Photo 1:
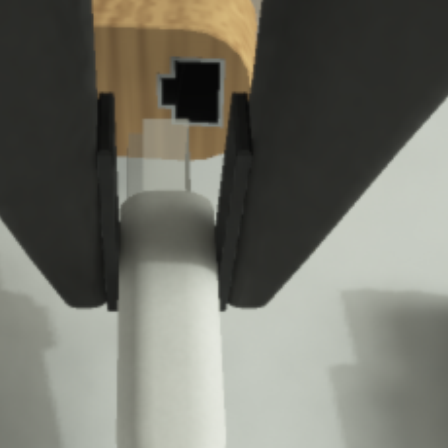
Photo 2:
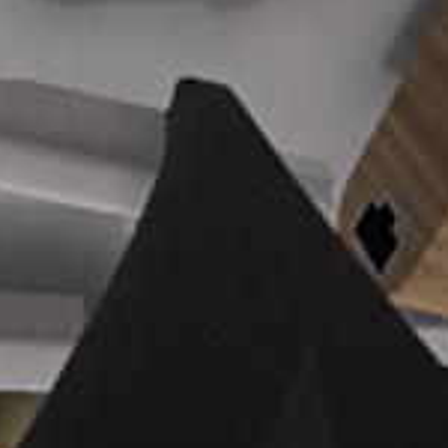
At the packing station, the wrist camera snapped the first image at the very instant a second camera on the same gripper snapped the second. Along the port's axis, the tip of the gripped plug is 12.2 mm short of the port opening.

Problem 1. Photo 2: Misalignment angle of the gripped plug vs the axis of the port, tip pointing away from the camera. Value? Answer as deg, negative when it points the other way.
-11.1
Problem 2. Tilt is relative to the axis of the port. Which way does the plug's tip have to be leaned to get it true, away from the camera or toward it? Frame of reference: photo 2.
Away
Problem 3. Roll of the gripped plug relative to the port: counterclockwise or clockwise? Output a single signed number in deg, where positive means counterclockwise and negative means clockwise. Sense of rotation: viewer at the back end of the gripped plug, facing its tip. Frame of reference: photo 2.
-2.9
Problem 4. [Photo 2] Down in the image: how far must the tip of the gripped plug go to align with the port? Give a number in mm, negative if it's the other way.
3
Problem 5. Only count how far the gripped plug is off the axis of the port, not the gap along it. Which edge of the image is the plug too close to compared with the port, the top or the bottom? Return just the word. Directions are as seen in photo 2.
top
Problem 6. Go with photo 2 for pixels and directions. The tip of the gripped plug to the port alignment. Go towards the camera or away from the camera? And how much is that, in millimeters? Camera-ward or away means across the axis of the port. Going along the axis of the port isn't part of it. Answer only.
Away, 2 mm
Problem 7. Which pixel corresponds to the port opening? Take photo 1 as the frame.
(197, 92)
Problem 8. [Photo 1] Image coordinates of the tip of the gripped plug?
(164, 143)
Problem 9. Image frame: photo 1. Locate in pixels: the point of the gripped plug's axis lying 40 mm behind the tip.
(168, 385)
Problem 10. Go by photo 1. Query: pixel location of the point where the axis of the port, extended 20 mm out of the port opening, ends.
(185, 179)
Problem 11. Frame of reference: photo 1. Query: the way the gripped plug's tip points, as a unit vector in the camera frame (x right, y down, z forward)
[0.00, -0.85, 0.52]
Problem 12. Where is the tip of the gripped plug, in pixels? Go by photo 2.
(321, 199)
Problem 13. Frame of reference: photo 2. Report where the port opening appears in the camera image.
(375, 236)
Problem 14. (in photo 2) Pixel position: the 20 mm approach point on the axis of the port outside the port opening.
(267, 209)
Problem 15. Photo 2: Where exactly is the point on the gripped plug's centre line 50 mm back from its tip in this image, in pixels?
(7, 130)
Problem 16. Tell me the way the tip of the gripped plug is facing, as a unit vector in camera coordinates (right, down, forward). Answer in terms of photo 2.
[0.97, 0.23, 0.11]
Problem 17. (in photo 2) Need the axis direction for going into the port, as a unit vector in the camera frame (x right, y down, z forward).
[0.92, 0.27, 0.29]
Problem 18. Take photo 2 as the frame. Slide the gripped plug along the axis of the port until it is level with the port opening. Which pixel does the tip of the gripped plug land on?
(386, 216)
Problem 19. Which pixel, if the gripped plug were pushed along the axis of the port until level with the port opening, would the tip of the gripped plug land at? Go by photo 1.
(173, 92)
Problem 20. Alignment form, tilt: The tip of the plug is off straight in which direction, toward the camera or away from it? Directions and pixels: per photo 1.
The tip is off straight by 7.9° toward the camera.
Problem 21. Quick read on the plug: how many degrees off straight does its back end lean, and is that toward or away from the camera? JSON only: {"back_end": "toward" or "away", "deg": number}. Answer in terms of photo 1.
{"back_end": "away", "deg": 7.9}
